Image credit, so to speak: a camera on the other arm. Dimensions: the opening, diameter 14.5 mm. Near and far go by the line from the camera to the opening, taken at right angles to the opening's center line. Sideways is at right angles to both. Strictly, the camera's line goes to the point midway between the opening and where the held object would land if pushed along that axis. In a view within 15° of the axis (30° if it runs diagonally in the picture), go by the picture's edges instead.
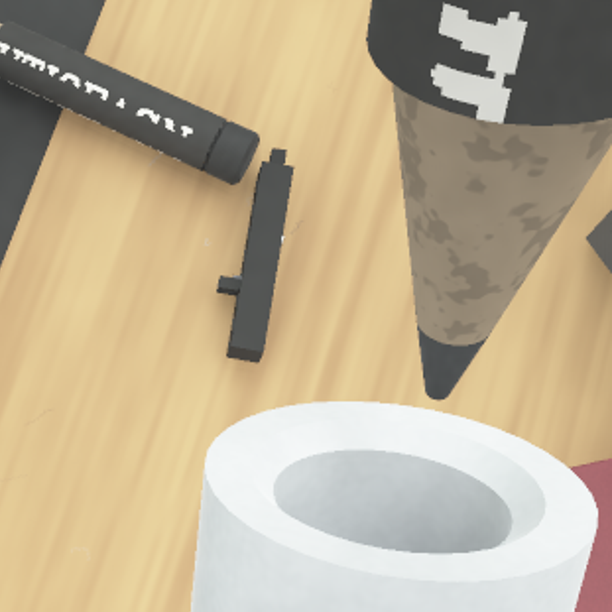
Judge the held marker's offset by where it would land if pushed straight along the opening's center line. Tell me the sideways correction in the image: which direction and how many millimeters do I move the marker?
Left, 1.5 mm
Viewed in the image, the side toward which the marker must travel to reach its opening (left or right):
Left
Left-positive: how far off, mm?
-1.5 mm
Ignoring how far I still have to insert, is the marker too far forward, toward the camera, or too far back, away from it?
It's too far forward.
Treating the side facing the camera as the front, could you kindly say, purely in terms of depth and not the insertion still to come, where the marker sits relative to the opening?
In front of it
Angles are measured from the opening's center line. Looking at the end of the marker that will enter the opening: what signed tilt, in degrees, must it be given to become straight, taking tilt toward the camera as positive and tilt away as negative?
21°
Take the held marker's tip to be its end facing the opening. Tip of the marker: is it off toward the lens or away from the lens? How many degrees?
Away from the lens, 21°
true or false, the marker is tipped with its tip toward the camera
false
